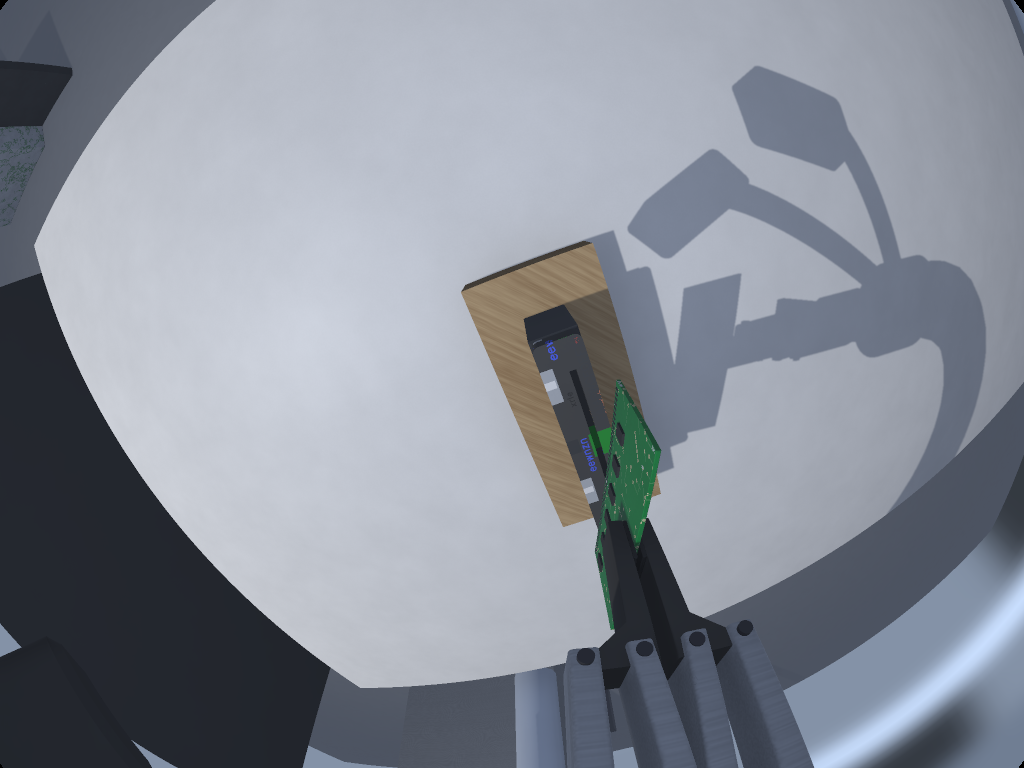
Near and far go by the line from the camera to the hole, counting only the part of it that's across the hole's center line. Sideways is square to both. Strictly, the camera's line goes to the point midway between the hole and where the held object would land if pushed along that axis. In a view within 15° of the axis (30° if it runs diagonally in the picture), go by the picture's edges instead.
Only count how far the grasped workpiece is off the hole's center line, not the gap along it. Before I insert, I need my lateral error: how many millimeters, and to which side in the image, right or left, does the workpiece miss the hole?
0.9 mm, left
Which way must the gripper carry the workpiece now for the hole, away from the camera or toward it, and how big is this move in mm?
Toward the camera, 1.1 mm.
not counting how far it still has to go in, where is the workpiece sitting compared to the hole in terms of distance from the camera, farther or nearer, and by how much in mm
farther, 1.1 mm
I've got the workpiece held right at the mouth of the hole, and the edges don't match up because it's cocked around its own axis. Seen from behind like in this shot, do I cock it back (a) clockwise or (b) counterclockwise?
b
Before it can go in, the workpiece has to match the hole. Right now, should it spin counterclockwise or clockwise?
counterclockwise
